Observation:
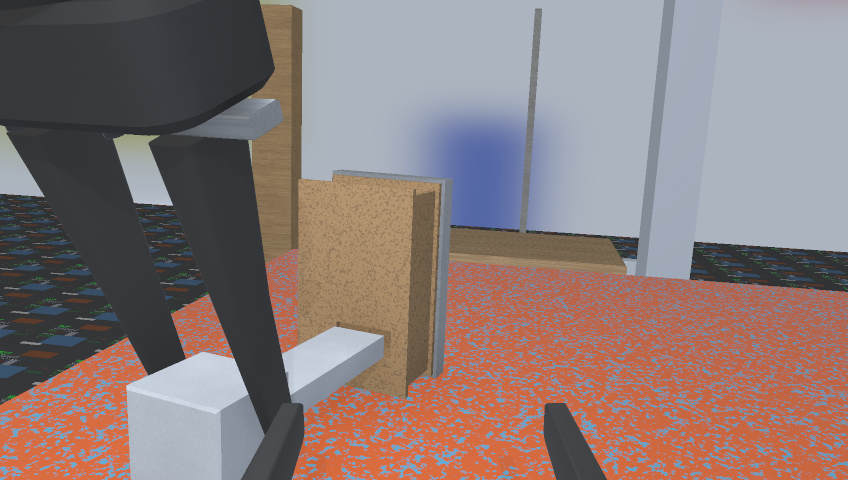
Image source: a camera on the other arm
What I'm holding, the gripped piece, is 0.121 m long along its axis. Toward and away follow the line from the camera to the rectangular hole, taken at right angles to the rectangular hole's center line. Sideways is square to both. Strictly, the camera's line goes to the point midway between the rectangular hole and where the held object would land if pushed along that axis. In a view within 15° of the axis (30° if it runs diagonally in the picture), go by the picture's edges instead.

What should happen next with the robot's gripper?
It's lined up and straight, so slide it straight in.
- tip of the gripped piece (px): [358, 341]
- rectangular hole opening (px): [362, 339]
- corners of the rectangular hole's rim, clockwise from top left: [336, 321], [391, 331], [390, 358], [335, 347]
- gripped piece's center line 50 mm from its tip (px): [299, 377]
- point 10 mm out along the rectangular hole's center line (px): [352, 345]
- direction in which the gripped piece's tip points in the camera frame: [0.40, -0.16, 0.90]
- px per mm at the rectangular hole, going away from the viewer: 1.7
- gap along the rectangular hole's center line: 3.1 mm
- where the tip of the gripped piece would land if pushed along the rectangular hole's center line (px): [361, 339]
